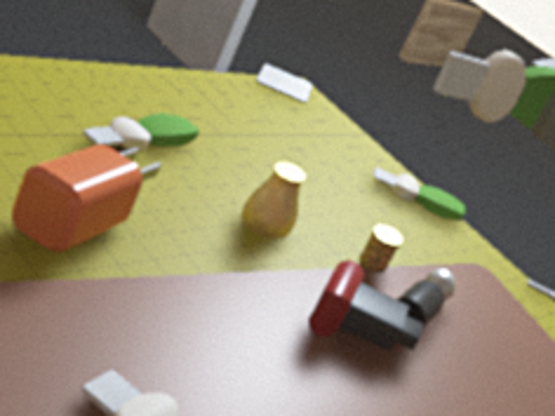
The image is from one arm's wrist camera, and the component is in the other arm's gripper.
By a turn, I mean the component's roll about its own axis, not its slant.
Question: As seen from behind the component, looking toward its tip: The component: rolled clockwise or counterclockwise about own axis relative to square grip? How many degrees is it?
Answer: Clockwise, 5.2 deg
